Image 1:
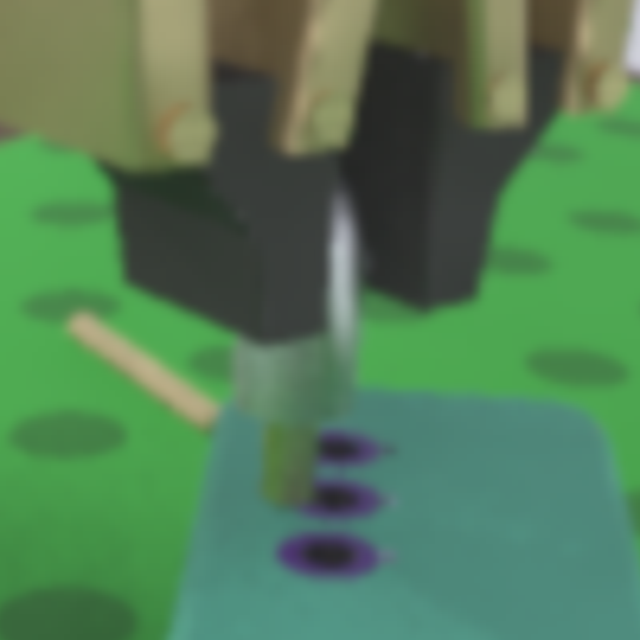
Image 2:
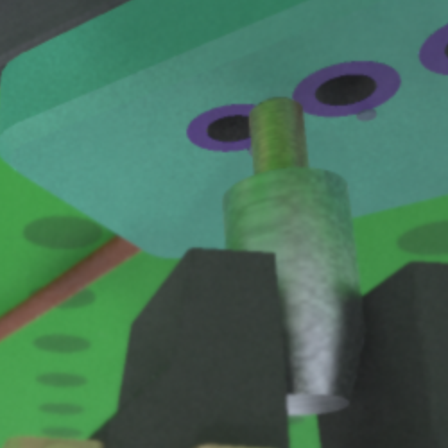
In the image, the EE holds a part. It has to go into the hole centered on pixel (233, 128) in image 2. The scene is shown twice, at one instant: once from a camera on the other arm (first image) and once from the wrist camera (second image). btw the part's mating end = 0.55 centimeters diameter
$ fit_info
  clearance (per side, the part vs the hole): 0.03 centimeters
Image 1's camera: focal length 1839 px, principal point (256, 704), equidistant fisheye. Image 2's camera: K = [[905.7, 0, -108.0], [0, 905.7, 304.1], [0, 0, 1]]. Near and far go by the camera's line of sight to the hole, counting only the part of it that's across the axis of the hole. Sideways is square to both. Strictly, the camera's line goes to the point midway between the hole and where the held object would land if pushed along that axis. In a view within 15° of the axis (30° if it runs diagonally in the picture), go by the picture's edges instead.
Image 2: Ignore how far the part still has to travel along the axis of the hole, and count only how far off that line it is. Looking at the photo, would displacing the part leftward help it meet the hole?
Yes
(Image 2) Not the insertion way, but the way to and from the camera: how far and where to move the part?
7 mm farther from the camera
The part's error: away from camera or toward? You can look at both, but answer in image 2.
Toward the camera.
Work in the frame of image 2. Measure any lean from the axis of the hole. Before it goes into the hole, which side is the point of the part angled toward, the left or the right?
It's angled toward the left.
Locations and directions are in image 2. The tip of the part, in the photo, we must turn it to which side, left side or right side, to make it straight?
right
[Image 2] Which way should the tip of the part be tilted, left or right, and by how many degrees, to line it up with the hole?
Right, 2 degrees
